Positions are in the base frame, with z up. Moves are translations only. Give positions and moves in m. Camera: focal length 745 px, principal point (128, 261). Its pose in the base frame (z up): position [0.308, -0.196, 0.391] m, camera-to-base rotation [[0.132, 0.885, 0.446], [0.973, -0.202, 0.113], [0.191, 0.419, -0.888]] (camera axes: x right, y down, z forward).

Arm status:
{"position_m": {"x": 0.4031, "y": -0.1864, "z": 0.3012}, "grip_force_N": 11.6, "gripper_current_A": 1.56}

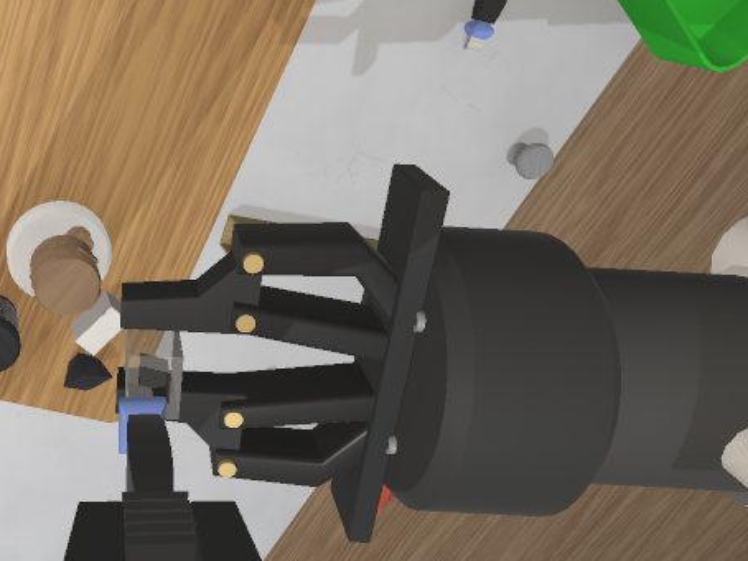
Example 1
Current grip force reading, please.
11.6 N
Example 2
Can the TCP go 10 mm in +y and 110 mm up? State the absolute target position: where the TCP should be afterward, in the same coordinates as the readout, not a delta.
{"x": 0.4031, "y": -0.1764, "z": 0.4112}
